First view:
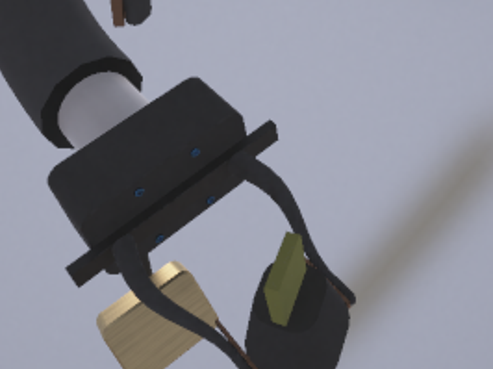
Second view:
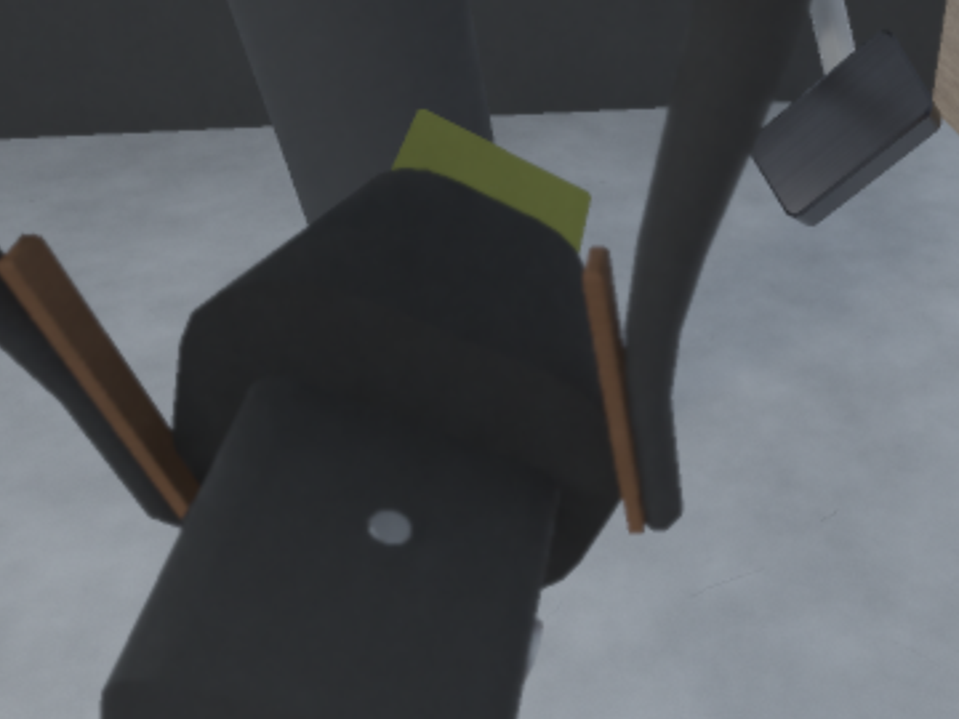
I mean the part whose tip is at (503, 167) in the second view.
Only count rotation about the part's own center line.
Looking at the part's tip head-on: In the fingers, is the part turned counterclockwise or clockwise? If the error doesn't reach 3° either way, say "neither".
counterclockwise

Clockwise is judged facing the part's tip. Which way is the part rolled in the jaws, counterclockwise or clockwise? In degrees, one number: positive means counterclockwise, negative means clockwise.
29

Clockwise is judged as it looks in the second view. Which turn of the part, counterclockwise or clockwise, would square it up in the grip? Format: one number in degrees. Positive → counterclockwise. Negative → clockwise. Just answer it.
29
